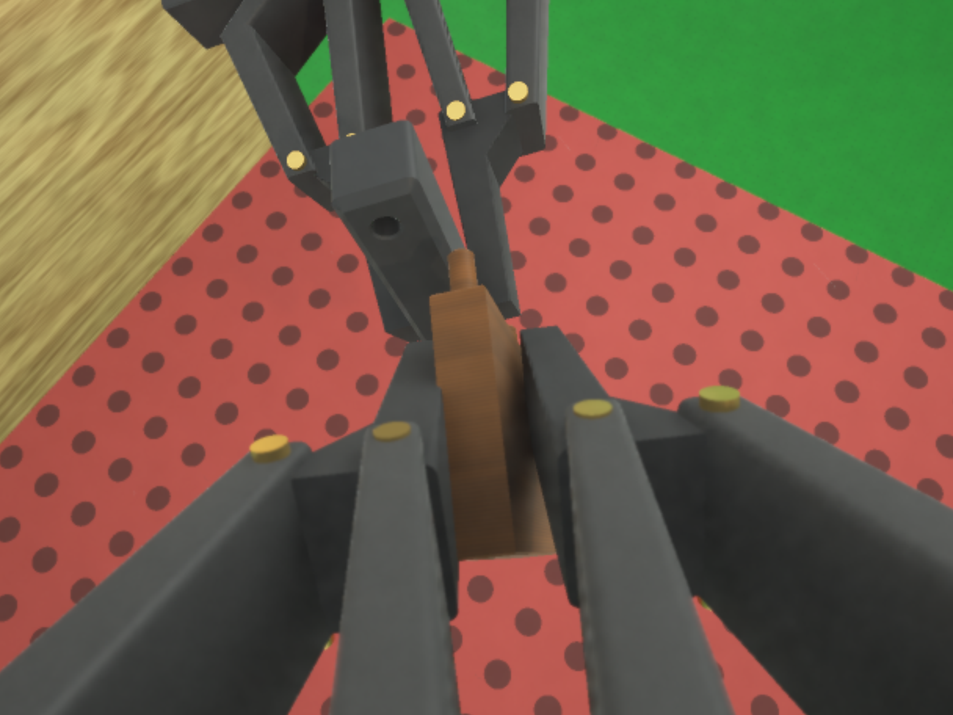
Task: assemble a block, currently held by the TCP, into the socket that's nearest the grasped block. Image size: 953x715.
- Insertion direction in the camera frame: [-0.12, -0.88, 0.47]
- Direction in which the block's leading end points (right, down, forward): [-0.10, -0.95, 0.30]
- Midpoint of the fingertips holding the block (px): (488, 390)
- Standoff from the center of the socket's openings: 6.0 mm
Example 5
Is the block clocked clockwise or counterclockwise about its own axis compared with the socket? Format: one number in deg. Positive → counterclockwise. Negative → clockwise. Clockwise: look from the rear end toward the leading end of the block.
+1
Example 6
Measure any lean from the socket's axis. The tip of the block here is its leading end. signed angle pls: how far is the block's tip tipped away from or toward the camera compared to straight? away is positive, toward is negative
-11°
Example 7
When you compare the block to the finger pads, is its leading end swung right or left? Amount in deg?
0°
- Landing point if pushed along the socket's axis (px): (482, 271)
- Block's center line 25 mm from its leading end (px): (500, 416)
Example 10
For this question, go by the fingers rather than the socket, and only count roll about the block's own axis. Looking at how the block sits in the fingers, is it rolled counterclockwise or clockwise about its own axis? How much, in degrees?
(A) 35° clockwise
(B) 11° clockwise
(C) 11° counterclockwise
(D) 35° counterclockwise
C
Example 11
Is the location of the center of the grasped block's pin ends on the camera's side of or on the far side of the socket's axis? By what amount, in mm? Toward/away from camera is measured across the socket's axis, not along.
2.3 mm to the camera's side
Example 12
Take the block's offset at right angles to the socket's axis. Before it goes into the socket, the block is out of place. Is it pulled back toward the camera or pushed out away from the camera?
Pulled back
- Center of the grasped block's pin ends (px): (486, 295)
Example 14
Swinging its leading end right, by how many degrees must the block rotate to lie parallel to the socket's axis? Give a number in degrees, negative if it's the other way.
-2
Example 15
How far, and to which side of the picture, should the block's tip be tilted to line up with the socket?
2° to the left
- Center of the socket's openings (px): (420, 287)
